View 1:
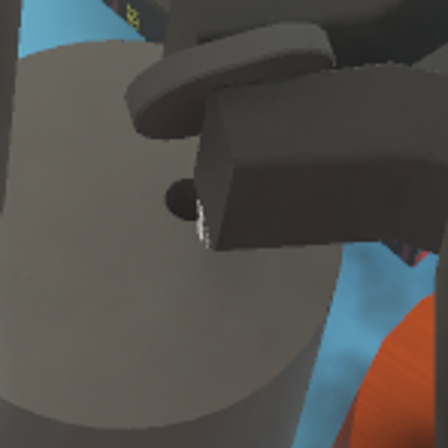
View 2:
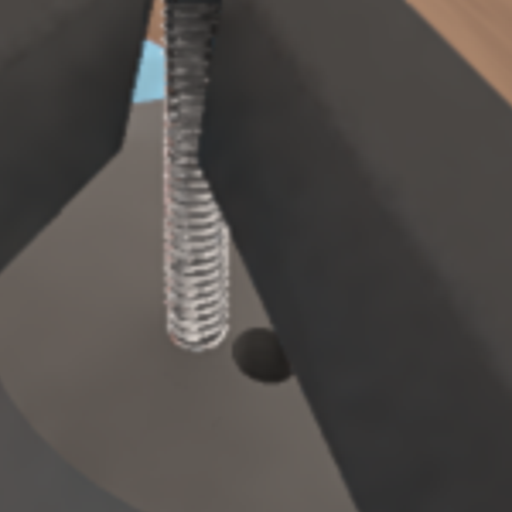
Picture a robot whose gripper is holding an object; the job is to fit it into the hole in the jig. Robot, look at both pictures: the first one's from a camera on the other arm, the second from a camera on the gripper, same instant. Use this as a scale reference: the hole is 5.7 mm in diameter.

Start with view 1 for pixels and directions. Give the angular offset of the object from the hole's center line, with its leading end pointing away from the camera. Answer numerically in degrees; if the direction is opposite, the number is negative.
11

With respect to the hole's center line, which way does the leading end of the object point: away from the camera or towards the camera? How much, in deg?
11 deg away

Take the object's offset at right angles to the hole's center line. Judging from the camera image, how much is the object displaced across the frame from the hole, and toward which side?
3.8 mm toward the right

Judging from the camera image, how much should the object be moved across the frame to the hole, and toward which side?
3.8 mm toward the left

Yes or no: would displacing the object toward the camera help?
No

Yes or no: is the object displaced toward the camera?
Yes
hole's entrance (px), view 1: (189, 199)
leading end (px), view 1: (219, 229)
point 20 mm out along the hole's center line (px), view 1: (203, 100)
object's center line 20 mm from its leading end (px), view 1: (224, 162)
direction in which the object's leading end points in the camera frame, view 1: [-0.02, 0.46, 0.89]
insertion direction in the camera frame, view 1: [-0.08, 0.62, 0.78]
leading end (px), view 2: (196, 331)
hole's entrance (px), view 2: (265, 355)
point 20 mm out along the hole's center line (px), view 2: (311, 174)
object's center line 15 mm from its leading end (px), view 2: (196, 177)
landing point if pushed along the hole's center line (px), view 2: (191, 356)
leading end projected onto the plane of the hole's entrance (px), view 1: (216, 243)

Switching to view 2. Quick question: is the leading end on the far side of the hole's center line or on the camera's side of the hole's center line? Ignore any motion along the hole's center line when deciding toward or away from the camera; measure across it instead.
camera's side

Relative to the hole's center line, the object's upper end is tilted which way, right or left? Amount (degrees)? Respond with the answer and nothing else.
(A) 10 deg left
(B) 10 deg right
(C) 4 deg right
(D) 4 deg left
A
